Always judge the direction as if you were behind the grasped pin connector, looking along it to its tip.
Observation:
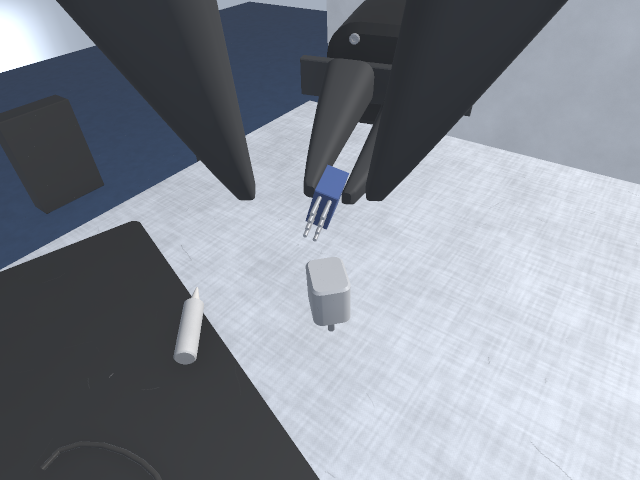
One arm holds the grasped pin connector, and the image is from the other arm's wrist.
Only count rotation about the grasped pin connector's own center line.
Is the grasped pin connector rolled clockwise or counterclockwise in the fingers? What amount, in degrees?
15° counterclockwise
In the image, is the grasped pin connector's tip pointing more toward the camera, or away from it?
toward
